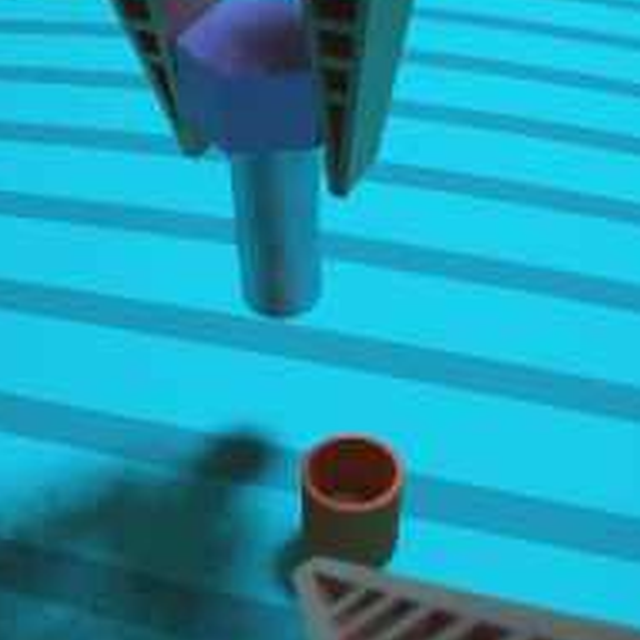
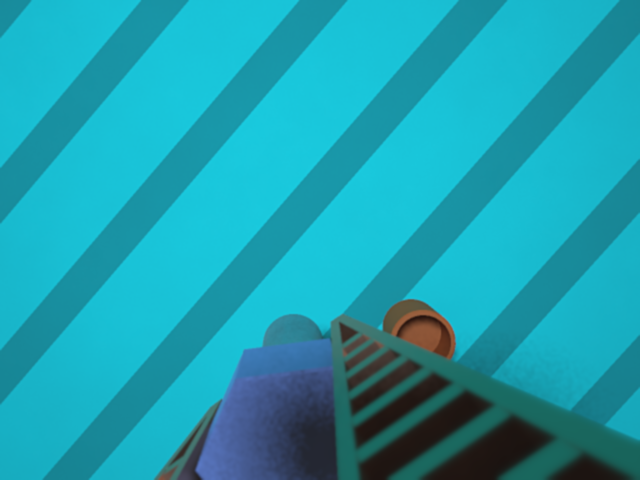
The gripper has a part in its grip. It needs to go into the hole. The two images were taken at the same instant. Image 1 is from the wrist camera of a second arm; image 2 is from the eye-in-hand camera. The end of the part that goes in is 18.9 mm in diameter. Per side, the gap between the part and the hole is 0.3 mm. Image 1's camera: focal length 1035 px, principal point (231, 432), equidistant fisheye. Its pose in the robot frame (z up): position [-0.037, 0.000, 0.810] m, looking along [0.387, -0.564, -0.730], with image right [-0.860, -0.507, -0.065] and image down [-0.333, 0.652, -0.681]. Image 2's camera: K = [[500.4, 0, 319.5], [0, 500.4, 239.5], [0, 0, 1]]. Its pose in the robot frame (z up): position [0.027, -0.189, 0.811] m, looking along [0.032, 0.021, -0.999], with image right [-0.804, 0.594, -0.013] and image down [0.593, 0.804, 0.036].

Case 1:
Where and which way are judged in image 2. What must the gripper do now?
Swing the part's rear end 4.4 deg left and 2.5 deg up in the image, pivoting on its tip. Move the part 44.1 mm right and 3.9 mm down in the image. Then guide it straight in.
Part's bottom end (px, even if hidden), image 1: (281, 296)
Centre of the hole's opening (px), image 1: (352, 470)
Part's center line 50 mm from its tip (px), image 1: (271, 124)
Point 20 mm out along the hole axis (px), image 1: (354, 406)
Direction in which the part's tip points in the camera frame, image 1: [0.08, 0.61, 0.79]
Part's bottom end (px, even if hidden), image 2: (293, 341)
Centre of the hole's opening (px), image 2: (423, 342)
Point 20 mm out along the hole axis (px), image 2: (435, 358)
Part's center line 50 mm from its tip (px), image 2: (295, 406)
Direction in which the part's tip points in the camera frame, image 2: [-0.06, -0.08, 0.99]
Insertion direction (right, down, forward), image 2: [0.01, -0.04, 1.00]
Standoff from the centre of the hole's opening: 15.3 mm
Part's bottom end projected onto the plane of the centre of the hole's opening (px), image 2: (296, 331)
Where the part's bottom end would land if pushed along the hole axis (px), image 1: (283, 344)
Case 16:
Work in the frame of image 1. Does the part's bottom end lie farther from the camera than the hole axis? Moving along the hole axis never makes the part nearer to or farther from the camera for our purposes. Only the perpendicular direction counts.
Yes
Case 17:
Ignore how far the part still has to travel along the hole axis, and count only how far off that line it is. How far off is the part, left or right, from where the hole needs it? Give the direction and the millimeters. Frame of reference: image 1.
15.8 mm left
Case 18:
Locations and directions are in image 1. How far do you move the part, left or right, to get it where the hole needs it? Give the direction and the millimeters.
15.8 mm right
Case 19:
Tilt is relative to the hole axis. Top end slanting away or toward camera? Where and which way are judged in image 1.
toward
